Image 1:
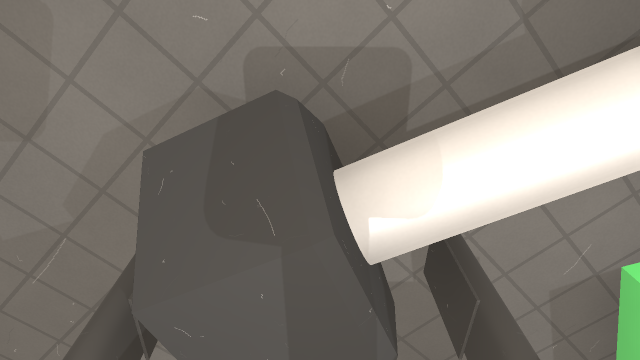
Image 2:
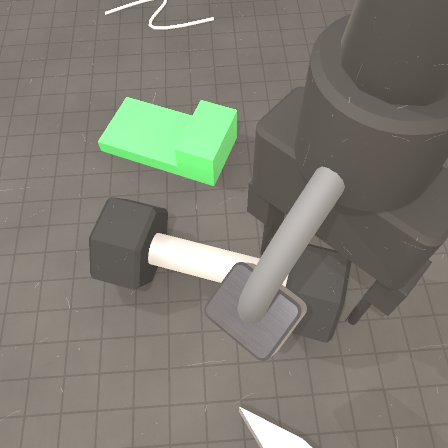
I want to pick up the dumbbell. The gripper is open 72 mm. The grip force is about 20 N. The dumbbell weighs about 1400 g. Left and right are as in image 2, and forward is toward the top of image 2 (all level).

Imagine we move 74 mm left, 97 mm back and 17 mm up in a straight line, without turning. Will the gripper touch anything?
Yes
